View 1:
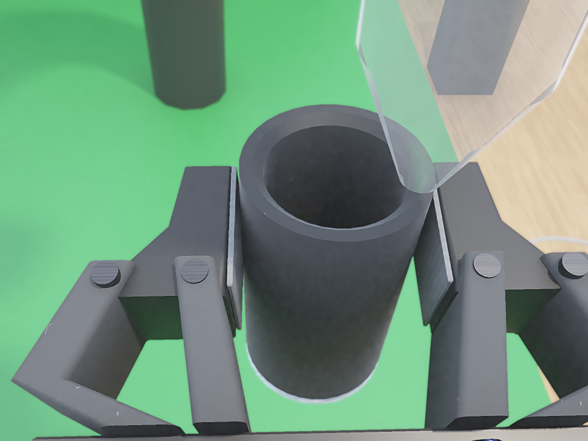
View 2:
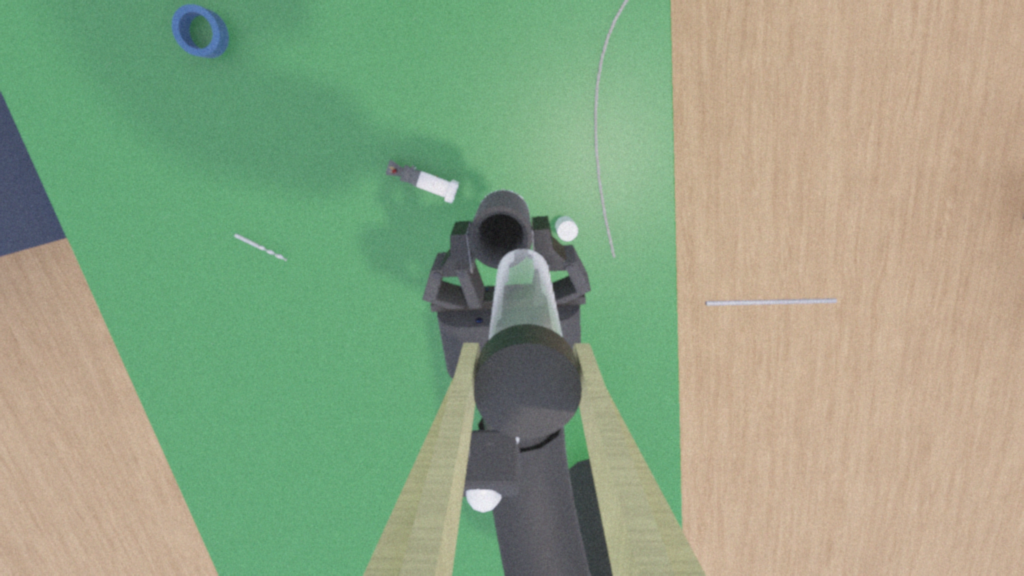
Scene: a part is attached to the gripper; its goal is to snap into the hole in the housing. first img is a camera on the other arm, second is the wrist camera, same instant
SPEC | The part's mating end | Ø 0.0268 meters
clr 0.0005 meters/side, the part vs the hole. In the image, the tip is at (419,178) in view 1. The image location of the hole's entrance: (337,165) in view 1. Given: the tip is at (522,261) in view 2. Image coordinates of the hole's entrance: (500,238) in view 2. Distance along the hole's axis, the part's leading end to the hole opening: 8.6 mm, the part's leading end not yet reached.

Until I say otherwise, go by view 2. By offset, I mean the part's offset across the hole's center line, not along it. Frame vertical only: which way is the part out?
Toward the bottom
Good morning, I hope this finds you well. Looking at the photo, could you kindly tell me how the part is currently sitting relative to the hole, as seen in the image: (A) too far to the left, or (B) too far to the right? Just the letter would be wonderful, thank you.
B
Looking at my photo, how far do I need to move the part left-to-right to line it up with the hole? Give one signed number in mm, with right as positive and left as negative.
-12.7 mm
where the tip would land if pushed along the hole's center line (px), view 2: (522,257)
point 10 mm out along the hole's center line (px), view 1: (342,123)
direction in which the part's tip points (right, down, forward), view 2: [0.01, -0.33, 0.94]
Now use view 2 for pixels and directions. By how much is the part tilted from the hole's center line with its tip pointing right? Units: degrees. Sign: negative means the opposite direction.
0
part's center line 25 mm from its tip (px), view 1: (459,43)
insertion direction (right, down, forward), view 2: [0.01, -0.33, 0.94]
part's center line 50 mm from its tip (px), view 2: (523,291)
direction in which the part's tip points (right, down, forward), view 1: [-0.04, 0.65, 0.76]
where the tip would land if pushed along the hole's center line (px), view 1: (409,213)
